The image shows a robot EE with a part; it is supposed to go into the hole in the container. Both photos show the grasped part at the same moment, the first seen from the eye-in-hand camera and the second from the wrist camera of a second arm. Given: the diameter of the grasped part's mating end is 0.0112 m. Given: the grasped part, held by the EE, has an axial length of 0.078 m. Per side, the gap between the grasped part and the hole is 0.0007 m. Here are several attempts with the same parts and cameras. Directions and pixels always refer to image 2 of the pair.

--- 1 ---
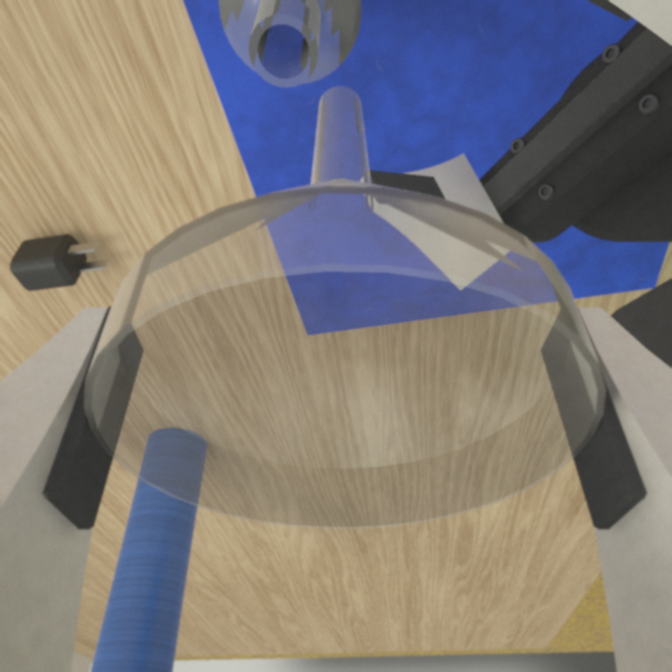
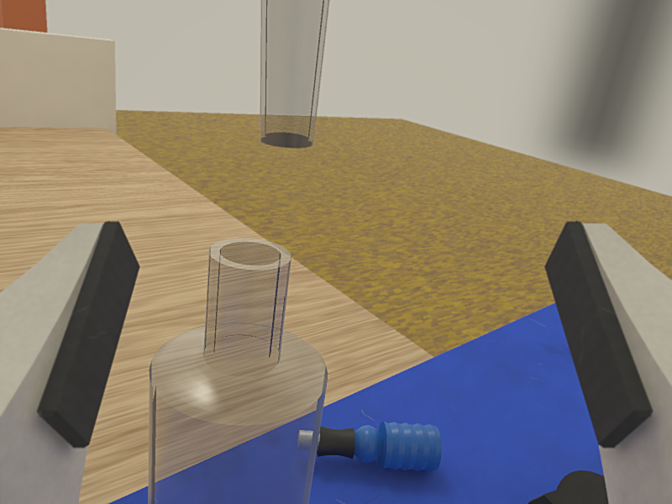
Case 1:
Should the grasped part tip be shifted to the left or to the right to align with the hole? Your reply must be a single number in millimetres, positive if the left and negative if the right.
4.7

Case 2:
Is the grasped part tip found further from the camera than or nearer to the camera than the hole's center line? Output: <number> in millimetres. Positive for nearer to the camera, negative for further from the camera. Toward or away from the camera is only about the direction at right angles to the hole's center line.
12.9

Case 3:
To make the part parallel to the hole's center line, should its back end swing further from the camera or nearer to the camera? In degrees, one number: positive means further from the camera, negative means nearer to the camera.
1
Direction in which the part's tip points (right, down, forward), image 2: [-0.10, 0.91, 0.39]

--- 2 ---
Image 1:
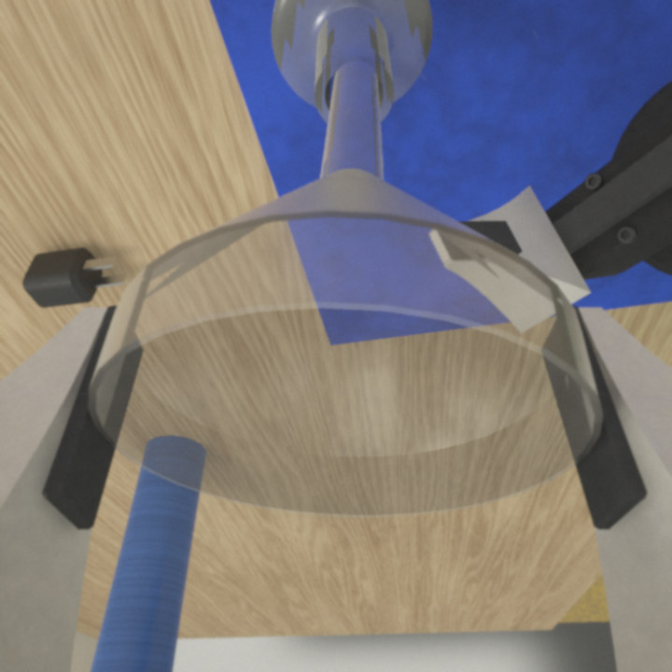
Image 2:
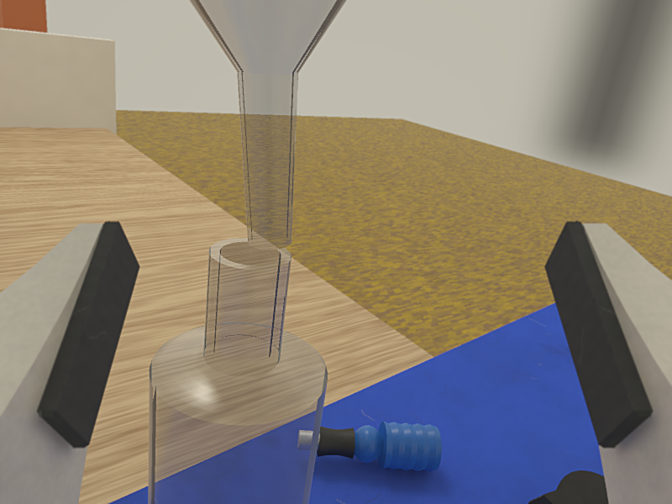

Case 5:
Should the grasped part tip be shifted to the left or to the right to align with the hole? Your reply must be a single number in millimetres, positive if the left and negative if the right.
3.7

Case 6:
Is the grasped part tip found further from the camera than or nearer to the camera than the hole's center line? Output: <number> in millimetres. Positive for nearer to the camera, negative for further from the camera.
-1.5
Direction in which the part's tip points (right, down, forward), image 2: [-0.04, 0.93, 0.38]

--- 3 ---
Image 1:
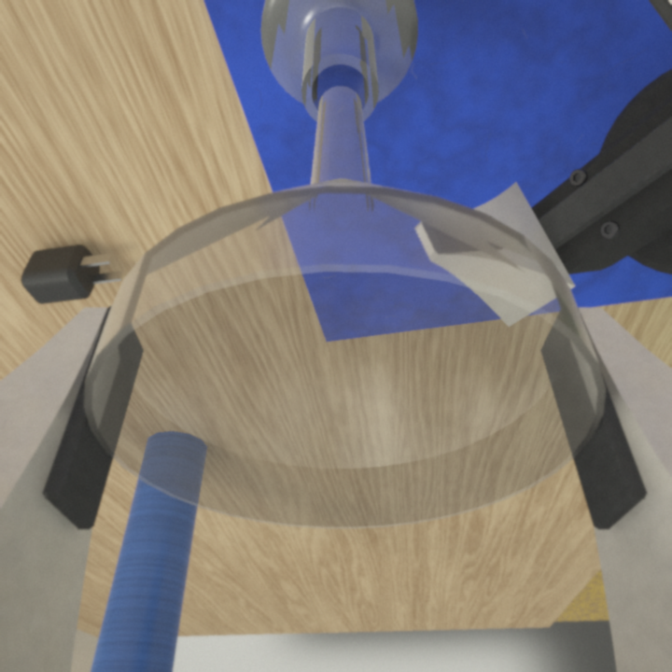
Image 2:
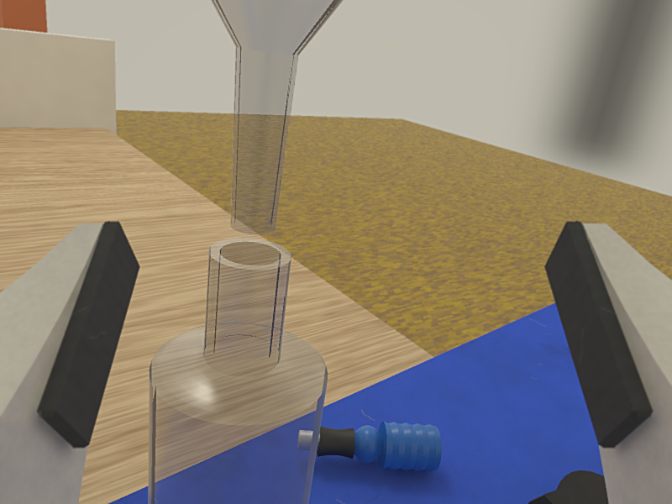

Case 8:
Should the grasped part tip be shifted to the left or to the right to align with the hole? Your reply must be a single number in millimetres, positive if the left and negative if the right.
0.0

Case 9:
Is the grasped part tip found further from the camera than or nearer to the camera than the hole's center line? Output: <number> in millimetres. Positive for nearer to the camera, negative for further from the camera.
0.0

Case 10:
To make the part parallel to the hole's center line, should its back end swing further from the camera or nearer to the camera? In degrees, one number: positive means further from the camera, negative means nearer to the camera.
0
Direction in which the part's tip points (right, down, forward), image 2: [-0.13, 0.92, 0.37]

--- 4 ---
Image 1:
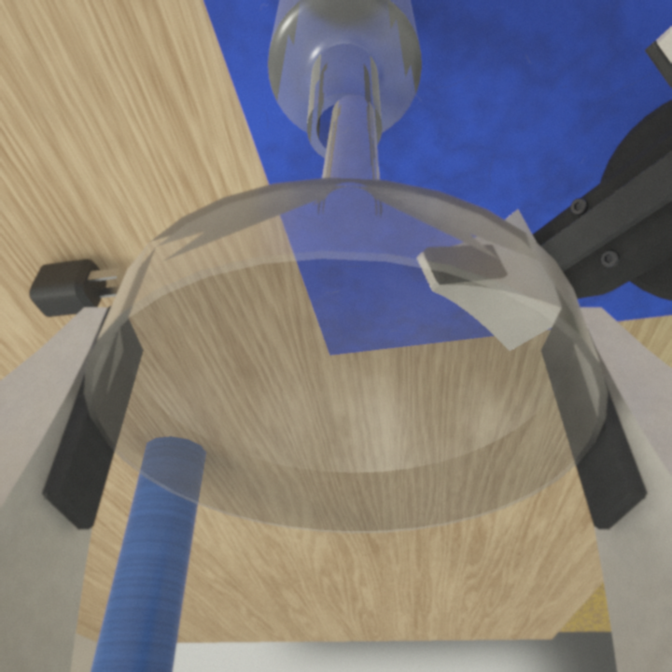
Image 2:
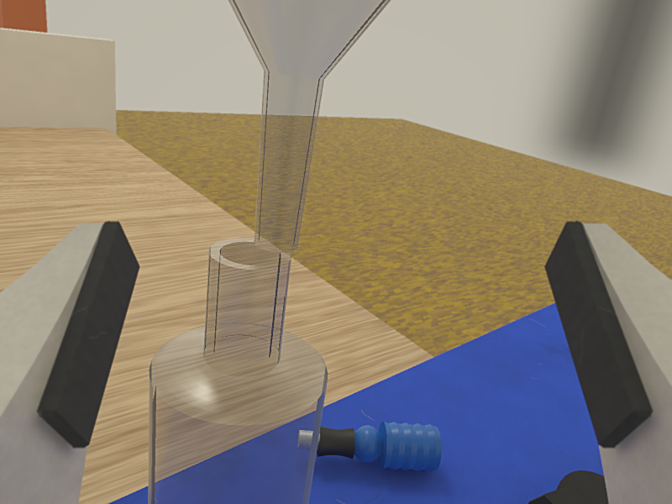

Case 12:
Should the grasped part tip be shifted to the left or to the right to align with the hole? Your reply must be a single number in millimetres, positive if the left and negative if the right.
5.0

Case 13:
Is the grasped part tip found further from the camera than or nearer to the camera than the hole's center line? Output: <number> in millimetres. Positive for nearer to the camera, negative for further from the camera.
-0.3

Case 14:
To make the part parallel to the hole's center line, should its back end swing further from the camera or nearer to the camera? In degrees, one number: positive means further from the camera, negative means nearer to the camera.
-2
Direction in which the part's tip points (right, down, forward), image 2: [-0.14, 0.93, 0.34]

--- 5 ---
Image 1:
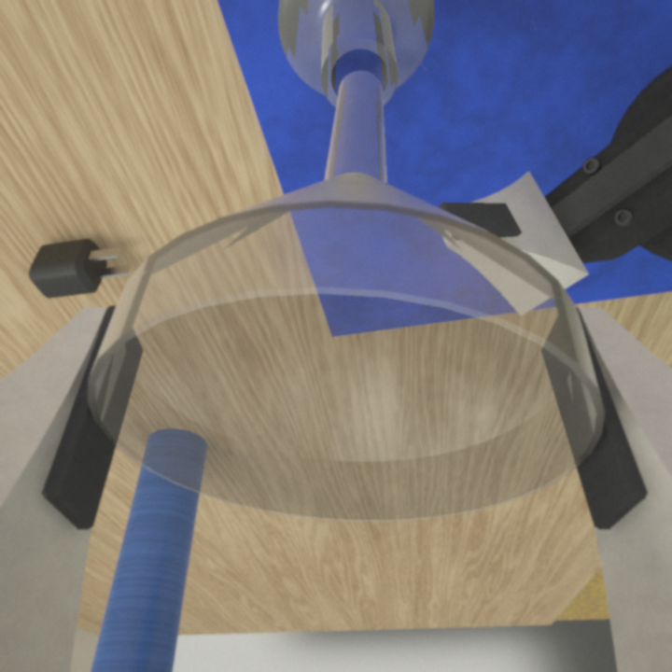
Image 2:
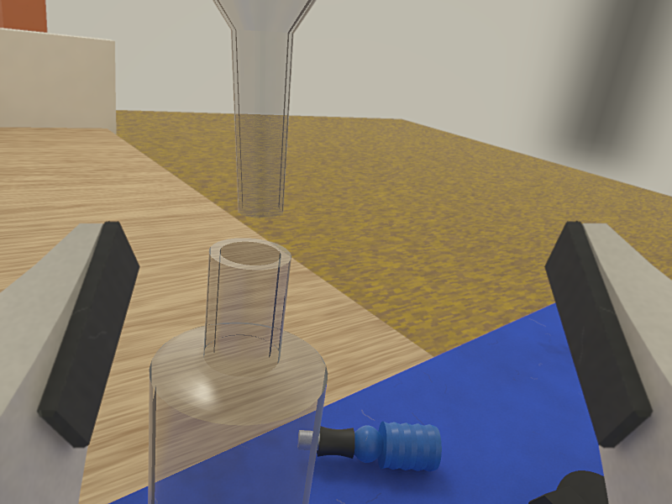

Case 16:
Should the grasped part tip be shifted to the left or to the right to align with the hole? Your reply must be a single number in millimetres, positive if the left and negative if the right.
1.3

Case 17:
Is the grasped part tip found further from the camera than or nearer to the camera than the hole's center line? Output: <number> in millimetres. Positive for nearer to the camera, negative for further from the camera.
-0.6

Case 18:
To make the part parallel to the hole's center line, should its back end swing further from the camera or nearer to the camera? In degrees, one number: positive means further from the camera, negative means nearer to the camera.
-2
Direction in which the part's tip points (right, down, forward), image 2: [-0.06, 0.94, 0.35]
